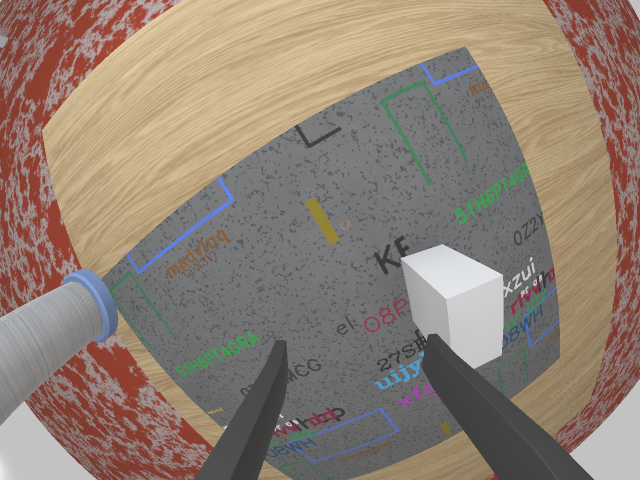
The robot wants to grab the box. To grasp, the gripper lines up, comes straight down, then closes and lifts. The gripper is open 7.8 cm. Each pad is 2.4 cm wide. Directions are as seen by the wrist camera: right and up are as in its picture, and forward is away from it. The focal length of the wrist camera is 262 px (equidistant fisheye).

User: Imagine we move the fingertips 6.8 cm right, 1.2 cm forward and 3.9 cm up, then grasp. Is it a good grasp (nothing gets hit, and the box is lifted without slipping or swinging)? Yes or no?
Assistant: Yes

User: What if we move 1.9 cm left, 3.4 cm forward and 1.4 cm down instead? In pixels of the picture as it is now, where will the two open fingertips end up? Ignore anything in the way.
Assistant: (267, 353) and (379, 352)

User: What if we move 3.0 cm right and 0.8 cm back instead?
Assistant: (344, 364) and (474, 349)

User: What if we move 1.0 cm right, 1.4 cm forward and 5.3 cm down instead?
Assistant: (308, 416) and (420, 407)

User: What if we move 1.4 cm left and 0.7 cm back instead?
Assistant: (259, 361) and (405, 358)
